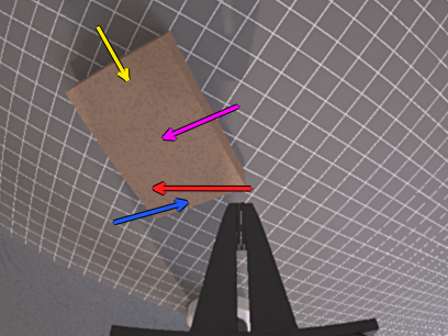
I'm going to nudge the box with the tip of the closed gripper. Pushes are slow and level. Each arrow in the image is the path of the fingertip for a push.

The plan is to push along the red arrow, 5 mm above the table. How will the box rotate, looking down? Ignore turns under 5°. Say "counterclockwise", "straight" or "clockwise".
clockwise
